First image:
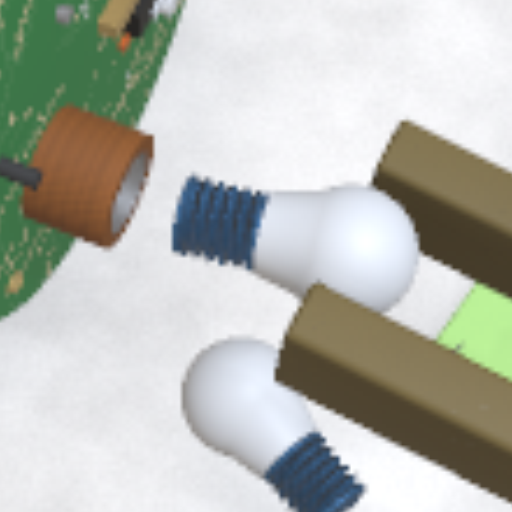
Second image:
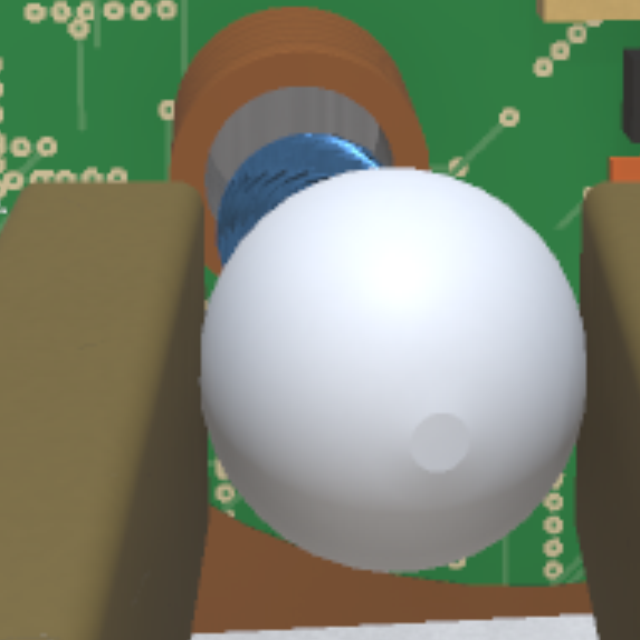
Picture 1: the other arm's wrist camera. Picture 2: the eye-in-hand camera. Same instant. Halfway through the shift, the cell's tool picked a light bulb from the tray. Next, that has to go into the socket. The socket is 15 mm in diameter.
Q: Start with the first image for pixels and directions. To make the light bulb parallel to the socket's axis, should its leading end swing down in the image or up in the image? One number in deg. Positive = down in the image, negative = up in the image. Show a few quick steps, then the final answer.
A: Leading end at (182, 213)
30 mm back along its center line: (358, 255)
If it were straight, that would be at (350, 279)
The difference has a component of 25.0 px up in the image
At about 6.13 px/mm, that's 25.0 / 6.13 = 4.1 mm
Its tail end leans asin(4.1 / 30) = 8° that way, so its leading end points down in the image
Answer: -8
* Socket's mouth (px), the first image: (129, 192)
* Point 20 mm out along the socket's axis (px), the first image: (239, 235)
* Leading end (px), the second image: (306, 221)
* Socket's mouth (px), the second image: (300, 178)
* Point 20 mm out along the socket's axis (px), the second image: (314, 274)
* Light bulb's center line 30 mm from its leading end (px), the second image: (398, 372)
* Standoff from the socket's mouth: 9.7 mm
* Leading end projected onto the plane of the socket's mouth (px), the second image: (300, 177)
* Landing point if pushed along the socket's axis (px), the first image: (129, 192)
